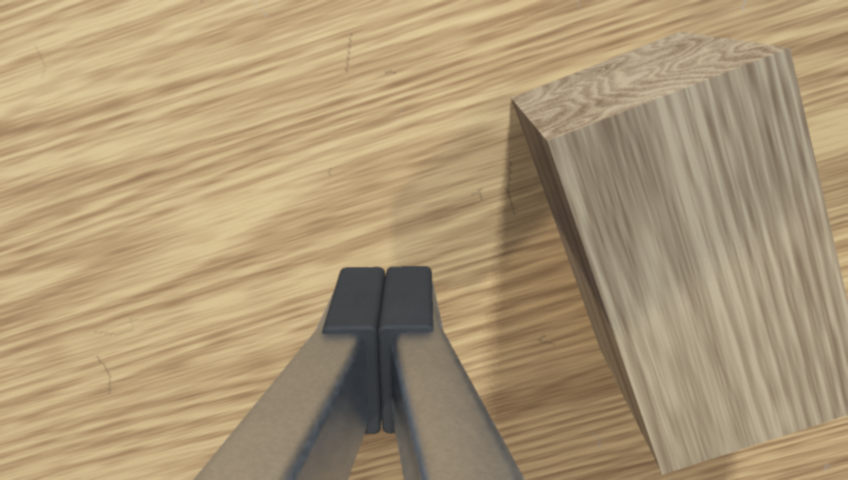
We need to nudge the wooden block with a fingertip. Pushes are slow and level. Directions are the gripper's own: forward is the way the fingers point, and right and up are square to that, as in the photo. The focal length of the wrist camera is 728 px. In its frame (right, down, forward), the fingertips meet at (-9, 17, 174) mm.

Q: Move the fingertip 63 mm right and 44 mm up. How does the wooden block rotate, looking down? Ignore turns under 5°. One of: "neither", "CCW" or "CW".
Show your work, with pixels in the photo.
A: The push goes from (387, 312) to (667, 122).
In the photo, it goes mostly right.
The center of mass is at (671, 235). Projected to the push's height, it's at (654, 218).
The push's line passes above the center of mass.
Pushing right, above the center of mass, turns it clockwise.
Answer: CW

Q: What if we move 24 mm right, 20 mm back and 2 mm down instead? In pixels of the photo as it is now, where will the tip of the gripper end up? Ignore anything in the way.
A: (496, 356)

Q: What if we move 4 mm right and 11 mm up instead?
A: (401, 271)
